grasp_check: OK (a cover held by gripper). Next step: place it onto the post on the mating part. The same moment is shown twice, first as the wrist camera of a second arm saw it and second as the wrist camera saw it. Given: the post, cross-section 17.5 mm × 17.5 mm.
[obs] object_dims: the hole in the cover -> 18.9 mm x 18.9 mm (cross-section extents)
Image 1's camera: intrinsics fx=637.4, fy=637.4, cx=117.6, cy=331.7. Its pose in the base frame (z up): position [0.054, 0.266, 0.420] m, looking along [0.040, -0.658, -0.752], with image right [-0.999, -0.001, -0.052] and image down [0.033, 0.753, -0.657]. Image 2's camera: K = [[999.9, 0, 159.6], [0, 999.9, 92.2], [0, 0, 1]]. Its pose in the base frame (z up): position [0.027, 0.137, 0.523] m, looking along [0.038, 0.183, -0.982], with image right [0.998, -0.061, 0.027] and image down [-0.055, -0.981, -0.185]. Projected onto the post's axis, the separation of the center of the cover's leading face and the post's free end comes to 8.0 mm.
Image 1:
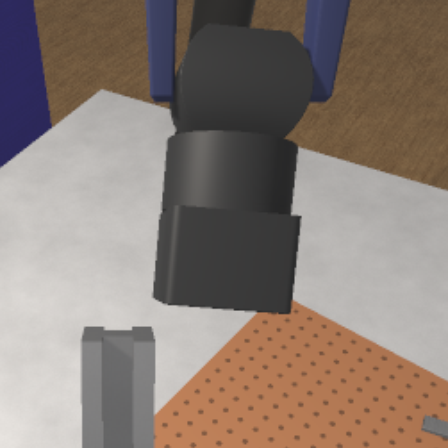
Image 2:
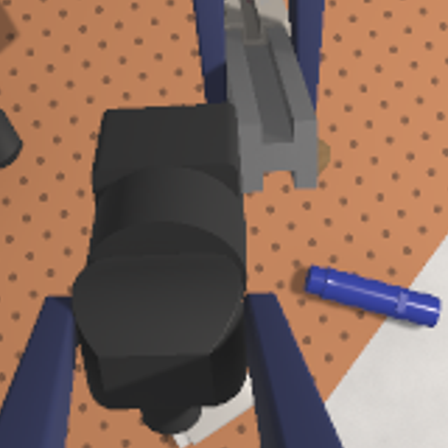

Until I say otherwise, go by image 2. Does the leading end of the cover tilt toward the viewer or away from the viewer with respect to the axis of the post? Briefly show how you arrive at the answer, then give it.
If it were straight, the cover would be seen about 30° from end-on
It's seen about 37° from end-on
Its rear end leans 37 - 30 = 7° away from the viewer, so its leading end points toward the viewer
Final answer: toward
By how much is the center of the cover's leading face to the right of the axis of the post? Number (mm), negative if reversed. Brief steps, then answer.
Leading end at (174, 159), post at (278, 157)
Gap along the axis ≈ 8.0 mm
Pushed straight on, it lands at (173, 141)
Its miss has a component of 101.5 px to the left
Scale that way ≈ 4.5 px/mm
Offset = 101.5 / 4.5 = 22.6 mm
Final answer: -22.6
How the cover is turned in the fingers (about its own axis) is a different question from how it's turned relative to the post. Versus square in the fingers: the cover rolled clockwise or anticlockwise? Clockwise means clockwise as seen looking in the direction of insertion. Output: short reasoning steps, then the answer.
Across its leading end, its midline runs from (109, 162) to (240, 156)
Square in the fingers, that would run from (109, 158) to (240, 161)
So it's rolled about 5° anticlockwise
Final answer: anticlockwise
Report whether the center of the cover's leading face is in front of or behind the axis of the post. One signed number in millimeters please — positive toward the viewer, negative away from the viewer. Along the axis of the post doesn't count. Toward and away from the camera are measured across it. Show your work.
Image 2: leading end at (174, 159), post at (278, 157)
Image 1: leading end at (216, 305), post at (118, 333)
Let g be the gap along the axis, d the offset away from image 2's camera, and s the offset to the right in image 2
s ≈ -22.6 mm
In image 2 it looks -4.7 mm out along the axis: 0.51 g + 0.86 d + 0.08 s = -4.7
In image 1 it looks 6.6 mm out along the axis: 0.98 g + 0.21 d - 0.02 s = 6.6
Solving: g = 8.0 mm, d = -8.1 mm
Final answer: +8.1
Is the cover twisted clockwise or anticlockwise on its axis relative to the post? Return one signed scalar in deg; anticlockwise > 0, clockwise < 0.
+2
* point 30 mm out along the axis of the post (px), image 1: (118, 210)
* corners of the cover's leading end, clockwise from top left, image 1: (151, 297), (259, 306), (293, 314), (163, 304)
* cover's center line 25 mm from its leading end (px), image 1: (226, 198)
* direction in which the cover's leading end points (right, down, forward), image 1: [-0.08, 0.99, 0.10]
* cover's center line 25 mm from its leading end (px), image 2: (168, 236)
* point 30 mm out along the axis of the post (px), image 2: (297, 232)
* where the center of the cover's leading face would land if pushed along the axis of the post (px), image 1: (215, 338)
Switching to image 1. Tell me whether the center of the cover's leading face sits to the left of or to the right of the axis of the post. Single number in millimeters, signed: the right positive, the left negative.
+23.6
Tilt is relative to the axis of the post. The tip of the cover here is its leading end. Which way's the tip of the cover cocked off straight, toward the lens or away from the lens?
Toward
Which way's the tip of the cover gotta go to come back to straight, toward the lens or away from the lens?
Away
